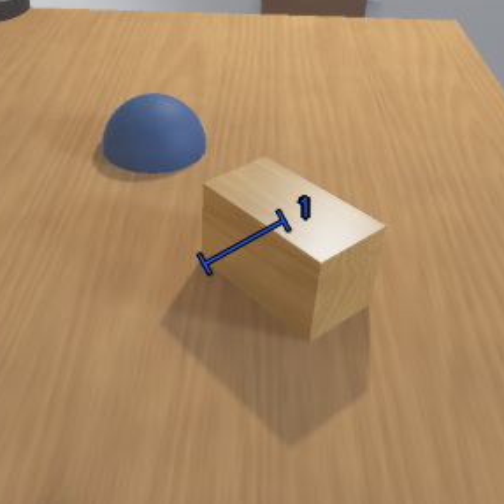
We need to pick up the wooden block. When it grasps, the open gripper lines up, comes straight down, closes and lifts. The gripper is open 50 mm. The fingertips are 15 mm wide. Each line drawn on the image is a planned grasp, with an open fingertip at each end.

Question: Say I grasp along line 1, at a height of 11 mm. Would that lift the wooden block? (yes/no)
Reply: yes
